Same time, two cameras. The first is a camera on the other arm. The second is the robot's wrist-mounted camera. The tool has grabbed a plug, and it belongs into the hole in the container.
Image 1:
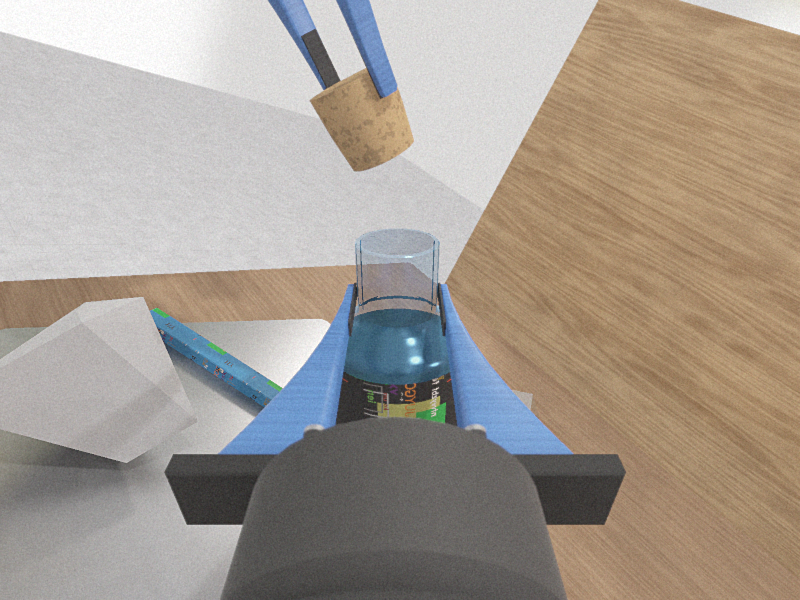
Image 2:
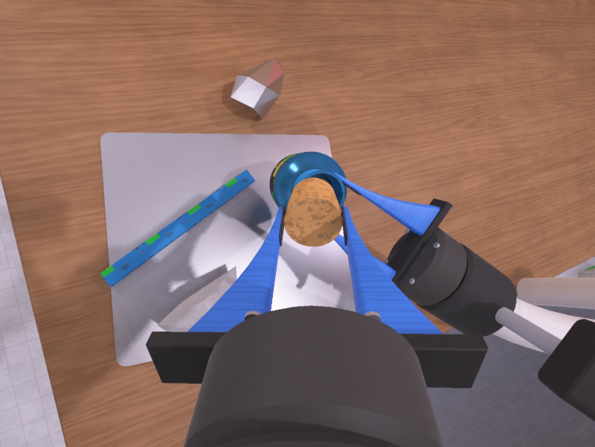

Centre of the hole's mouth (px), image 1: (397, 241)
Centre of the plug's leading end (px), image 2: (313, 197)

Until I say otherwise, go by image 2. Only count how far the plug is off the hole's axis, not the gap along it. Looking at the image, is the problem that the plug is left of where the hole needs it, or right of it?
It's left of it.

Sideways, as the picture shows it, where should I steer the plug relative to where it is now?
Further right
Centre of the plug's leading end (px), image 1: (383, 154)
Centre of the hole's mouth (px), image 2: (322, 194)
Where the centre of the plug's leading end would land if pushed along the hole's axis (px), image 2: (305, 192)
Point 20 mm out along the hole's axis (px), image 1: (397, 191)
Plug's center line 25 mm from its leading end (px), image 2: (313, 219)

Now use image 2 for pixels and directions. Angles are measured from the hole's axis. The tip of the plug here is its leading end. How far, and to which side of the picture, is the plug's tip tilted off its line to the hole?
9° to the right

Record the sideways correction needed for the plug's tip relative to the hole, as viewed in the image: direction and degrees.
Left, 9°
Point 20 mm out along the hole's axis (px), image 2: (328, 197)
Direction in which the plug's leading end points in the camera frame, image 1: [0.41, 0.77, 0.49]

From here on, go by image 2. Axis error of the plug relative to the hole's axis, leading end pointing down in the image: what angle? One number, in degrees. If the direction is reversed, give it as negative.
-23

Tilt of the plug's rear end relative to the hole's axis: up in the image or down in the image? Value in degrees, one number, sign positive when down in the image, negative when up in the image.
23
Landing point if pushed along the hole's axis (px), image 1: (384, 232)

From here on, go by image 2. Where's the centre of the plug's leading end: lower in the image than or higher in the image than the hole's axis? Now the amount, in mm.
Higher, 1 mm
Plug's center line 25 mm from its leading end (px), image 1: (353, 91)
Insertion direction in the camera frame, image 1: [0.00, 0.89, 0.45]
